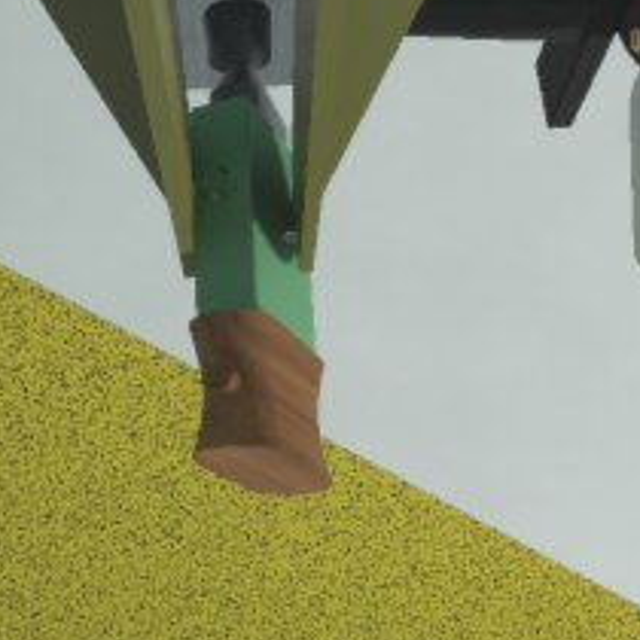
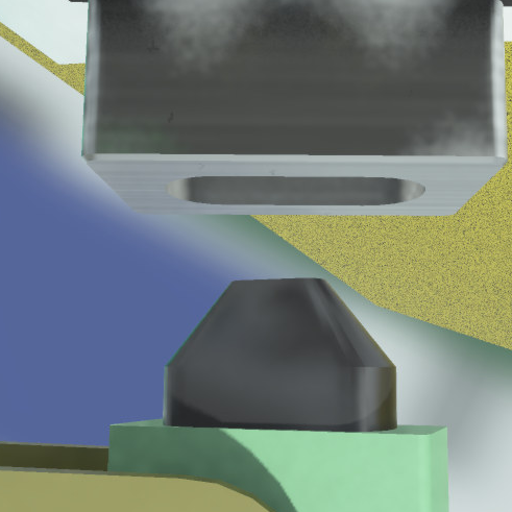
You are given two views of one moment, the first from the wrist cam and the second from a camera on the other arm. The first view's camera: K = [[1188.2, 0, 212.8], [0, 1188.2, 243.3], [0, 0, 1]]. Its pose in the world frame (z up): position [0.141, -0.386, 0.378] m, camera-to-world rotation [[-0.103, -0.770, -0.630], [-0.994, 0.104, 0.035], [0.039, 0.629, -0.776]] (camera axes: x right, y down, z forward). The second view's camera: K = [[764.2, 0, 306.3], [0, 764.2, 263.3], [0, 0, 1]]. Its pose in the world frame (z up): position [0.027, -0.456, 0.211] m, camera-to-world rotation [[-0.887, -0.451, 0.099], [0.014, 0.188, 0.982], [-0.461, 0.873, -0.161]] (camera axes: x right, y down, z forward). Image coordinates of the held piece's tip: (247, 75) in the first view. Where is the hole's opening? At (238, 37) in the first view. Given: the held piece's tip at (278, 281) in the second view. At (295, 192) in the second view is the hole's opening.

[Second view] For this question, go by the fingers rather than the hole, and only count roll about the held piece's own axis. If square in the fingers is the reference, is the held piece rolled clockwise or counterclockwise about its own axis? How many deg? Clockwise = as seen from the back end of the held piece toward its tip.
Counterclockwise, 20°

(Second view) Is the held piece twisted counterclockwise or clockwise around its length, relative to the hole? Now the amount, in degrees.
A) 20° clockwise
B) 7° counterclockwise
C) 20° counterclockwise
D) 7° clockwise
C

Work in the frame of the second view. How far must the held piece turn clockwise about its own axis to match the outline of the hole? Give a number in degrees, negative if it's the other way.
20

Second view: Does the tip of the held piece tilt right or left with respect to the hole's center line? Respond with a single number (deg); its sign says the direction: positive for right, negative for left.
0

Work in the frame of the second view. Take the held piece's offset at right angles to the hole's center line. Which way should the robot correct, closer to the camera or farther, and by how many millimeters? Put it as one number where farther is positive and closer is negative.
+1 mm

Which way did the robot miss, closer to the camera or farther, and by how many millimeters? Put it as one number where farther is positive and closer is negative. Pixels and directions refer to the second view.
-1 mm
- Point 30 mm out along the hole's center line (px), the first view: (245, 192)
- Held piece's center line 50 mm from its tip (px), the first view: (260, 354)
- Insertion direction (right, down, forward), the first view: [-0.03, -0.92, 0.40]
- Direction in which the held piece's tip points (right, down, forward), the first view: [-0.03, -0.92, 0.40]
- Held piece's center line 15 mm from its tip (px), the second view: (276, 451)
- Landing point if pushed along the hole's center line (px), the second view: (279, 188)
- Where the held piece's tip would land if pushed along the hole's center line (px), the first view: (244, 32)
